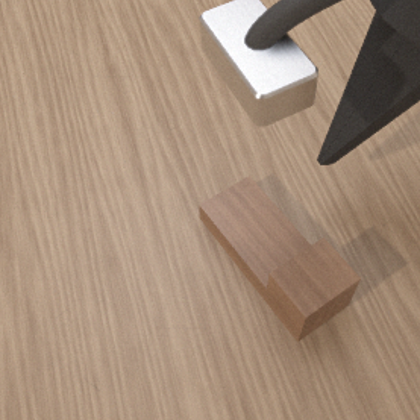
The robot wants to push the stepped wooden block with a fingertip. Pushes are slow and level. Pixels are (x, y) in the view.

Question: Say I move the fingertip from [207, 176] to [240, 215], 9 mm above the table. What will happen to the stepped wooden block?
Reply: It slides along with almost no turn.
